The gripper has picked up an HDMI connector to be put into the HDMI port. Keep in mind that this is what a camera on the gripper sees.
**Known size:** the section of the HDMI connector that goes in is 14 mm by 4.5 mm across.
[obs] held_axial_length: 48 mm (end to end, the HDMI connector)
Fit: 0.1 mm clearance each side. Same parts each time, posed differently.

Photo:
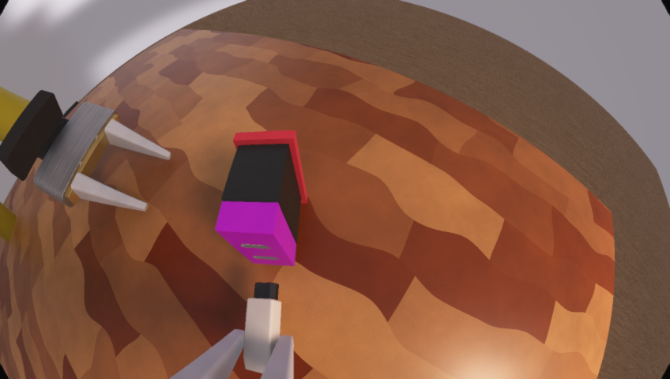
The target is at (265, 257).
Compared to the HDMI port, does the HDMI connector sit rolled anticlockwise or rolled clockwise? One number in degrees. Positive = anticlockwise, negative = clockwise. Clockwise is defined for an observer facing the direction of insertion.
+21

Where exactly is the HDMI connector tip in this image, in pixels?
(265, 283)

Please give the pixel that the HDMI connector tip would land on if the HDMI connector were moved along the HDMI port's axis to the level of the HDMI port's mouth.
(268, 256)

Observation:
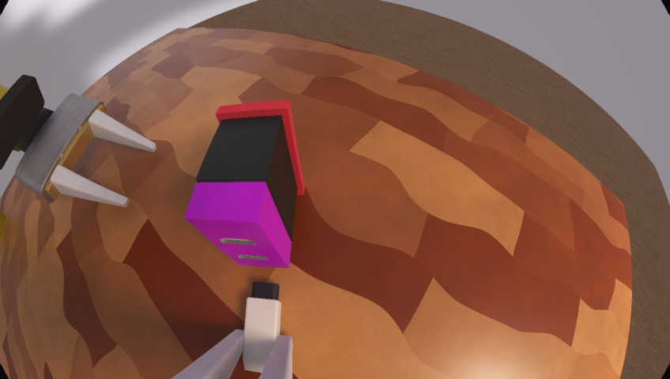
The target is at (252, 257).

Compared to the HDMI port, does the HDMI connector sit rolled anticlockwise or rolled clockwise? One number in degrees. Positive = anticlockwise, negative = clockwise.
0

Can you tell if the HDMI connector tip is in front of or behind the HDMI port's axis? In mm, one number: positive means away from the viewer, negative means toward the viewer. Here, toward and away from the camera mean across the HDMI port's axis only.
+20.2

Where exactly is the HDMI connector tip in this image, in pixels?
(265, 283)

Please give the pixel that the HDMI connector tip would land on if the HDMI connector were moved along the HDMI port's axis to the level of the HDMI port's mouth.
(267, 269)

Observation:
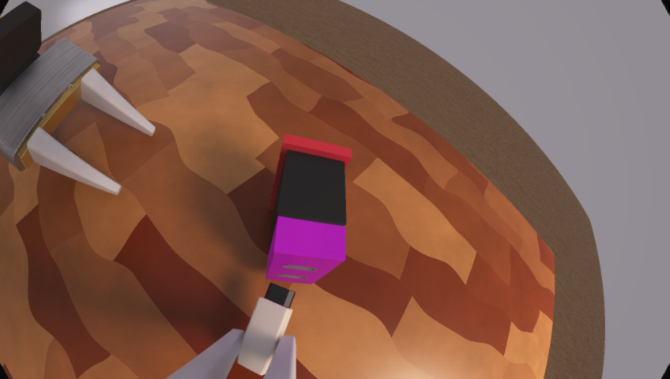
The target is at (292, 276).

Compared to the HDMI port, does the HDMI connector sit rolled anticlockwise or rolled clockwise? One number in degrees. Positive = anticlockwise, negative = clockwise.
+25

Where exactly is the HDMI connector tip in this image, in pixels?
(282, 287)

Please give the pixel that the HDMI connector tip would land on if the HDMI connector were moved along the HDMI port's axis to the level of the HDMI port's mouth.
(283, 275)

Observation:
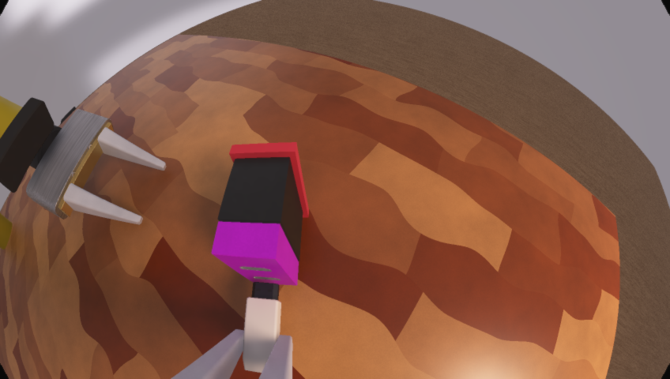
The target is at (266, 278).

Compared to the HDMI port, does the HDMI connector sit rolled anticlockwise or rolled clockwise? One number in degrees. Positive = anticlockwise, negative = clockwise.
0

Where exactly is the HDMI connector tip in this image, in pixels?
(265, 283)

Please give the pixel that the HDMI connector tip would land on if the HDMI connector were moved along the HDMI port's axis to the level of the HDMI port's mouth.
(266, 278)

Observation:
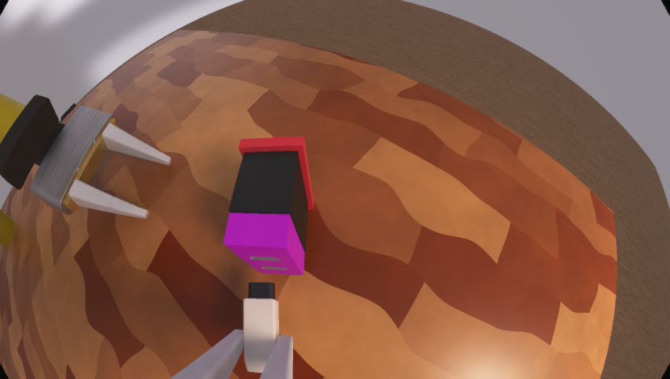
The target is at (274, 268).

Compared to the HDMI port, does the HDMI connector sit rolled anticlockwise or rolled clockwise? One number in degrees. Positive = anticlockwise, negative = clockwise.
0

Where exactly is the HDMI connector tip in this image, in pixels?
(261, 282)

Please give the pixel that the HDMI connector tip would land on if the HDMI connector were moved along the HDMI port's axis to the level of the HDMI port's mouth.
(262, 266)

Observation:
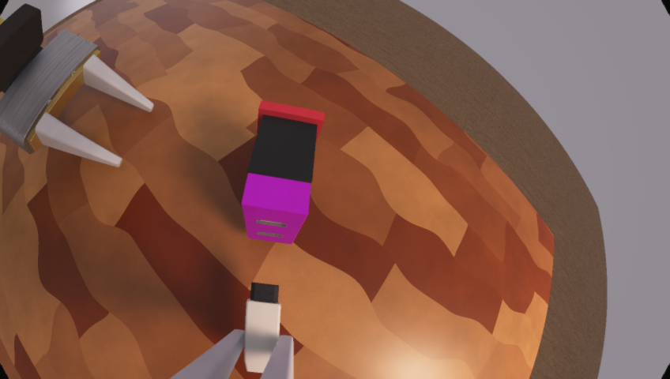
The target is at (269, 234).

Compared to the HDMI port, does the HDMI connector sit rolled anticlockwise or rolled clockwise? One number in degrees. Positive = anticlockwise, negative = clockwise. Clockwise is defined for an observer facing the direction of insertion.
+2

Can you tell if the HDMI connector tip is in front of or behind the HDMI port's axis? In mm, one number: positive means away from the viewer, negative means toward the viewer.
-5.9

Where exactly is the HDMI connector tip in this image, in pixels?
(265, 284)

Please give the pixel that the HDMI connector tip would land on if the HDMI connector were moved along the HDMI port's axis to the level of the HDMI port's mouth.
(270, 231)

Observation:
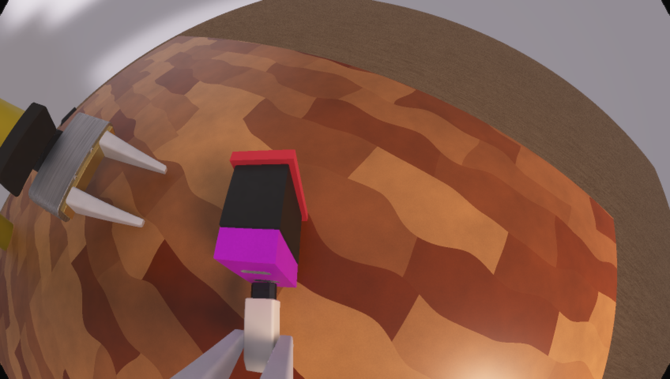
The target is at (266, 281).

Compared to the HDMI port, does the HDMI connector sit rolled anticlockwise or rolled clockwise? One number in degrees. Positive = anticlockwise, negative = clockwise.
+11

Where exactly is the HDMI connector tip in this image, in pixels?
(263, 283)

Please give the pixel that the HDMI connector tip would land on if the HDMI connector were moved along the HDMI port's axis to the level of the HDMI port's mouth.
(263, 279)

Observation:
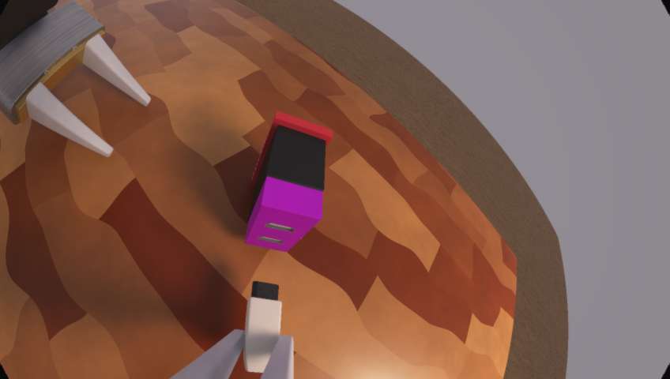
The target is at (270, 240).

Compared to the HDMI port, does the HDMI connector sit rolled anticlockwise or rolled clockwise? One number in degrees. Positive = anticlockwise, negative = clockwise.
0

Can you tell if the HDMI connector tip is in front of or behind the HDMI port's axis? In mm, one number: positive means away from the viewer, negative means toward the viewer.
+0.1

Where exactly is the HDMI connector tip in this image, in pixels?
(266, 283)

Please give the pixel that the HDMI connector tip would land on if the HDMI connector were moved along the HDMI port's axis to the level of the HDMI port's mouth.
(270, 240)
